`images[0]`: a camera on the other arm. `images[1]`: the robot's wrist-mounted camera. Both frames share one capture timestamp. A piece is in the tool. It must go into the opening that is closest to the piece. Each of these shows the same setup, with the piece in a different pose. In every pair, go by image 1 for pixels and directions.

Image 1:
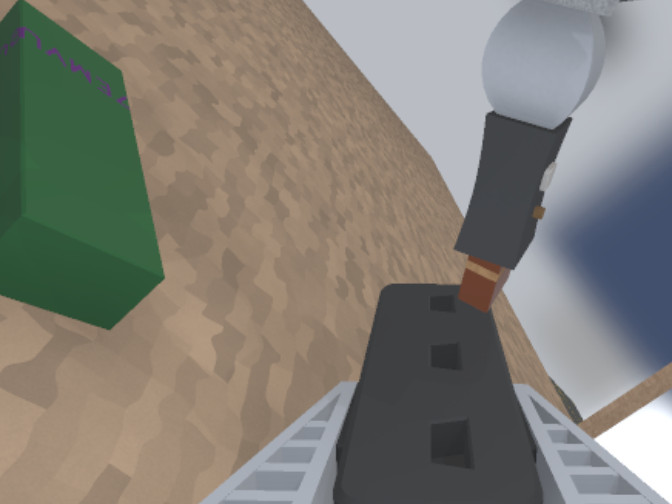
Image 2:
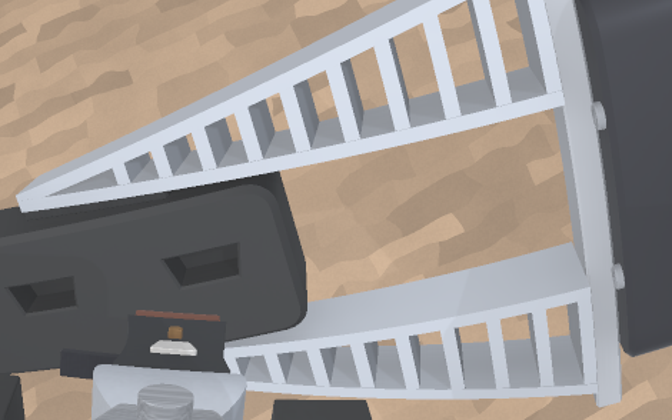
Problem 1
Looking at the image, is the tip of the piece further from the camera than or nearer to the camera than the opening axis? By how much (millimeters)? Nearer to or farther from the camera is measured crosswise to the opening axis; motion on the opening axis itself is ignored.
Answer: 0.5 mm further
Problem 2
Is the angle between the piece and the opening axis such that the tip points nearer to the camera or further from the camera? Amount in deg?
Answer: 9° further
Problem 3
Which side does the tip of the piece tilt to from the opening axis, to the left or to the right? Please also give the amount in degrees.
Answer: 11° left
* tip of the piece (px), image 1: (482, 291)
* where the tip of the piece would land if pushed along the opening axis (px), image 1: (473, 440)
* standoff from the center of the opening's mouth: 29.3 mm

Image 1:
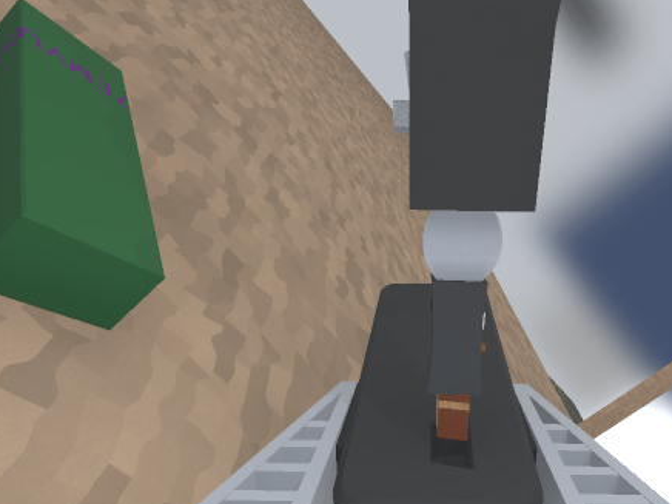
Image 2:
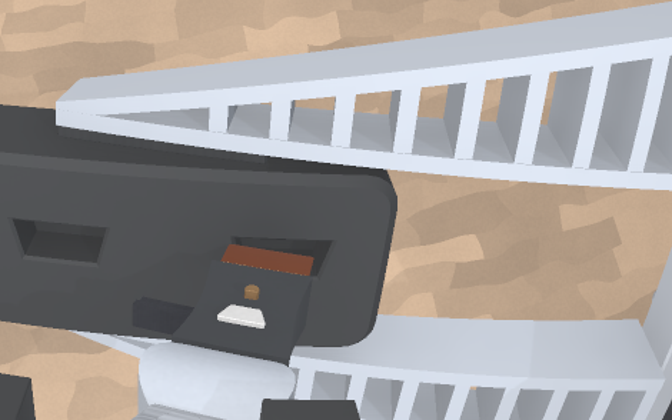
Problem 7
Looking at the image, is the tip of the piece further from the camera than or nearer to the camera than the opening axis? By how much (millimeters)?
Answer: 1.9 mm further
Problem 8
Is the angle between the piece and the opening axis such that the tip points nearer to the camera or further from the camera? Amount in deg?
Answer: 13° nearer
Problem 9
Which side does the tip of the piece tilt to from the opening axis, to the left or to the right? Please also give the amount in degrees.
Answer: 0°
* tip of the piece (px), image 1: (450, 427)
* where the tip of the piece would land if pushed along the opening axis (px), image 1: (450, 434)
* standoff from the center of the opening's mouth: 1.6 mm
